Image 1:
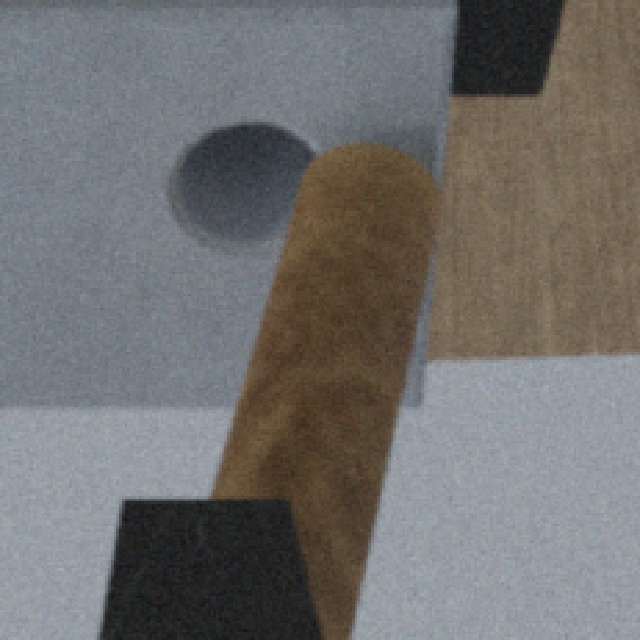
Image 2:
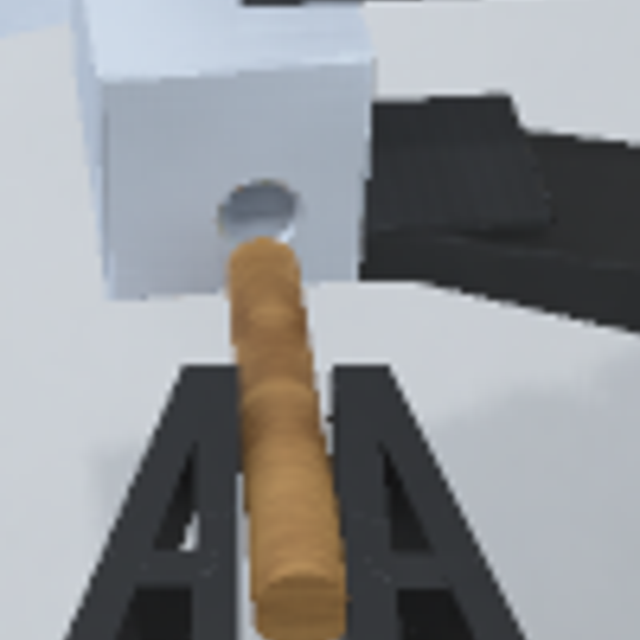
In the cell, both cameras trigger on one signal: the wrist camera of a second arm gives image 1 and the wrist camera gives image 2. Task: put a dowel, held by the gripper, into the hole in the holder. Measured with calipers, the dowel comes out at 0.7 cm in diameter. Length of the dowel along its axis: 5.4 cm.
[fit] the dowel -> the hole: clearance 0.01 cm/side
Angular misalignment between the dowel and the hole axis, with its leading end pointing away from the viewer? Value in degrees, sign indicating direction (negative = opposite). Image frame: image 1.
-5
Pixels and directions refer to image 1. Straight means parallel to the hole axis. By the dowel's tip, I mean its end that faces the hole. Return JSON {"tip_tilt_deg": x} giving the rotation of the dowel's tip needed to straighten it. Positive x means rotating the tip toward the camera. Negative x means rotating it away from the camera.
{"tip_tilt_deg": -5}
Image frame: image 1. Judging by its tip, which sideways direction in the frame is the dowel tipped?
Right
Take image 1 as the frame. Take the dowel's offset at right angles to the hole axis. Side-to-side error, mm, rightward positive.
6 mm
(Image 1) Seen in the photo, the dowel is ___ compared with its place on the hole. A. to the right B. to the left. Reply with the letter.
A
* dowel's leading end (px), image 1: (371, 197)
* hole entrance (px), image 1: (251, 190)
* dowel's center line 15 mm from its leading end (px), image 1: (315, 421)
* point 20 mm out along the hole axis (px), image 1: (265, 470)
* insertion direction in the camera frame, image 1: [0.00, -0.57, 0.82]
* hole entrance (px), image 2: (259, 216)
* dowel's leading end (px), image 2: (262, 270)
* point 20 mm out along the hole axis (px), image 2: (295, 357)
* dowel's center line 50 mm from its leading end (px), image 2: (297, 575)
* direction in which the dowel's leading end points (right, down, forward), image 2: [0.01, -0.50, 0.87]
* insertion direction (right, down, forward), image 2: [-0.10, -0.68, 0.73]
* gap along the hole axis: 1 mm
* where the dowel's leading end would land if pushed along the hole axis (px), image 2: (261, 263)
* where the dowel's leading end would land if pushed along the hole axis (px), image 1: (370, 186)
